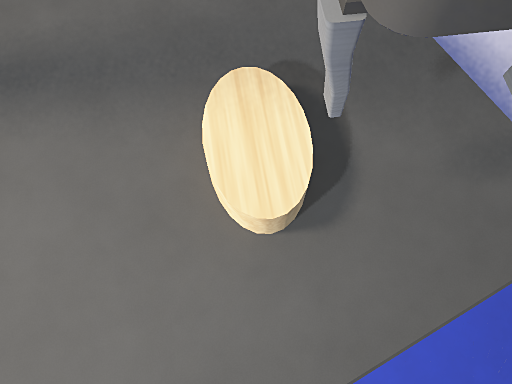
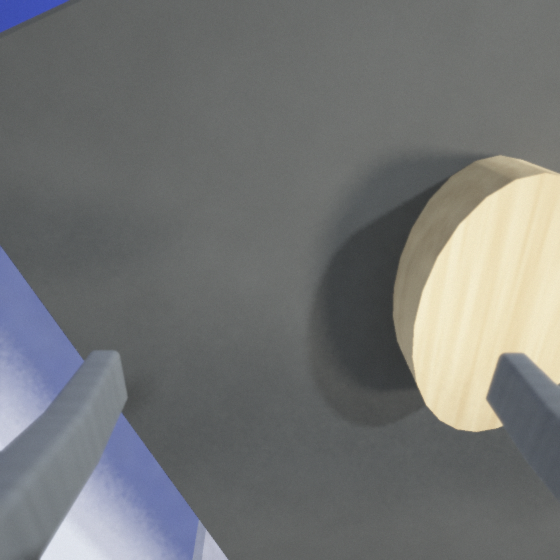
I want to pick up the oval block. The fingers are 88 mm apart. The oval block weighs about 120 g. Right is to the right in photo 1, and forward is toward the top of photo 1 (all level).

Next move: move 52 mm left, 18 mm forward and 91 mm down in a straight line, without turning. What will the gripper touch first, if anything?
The oval block
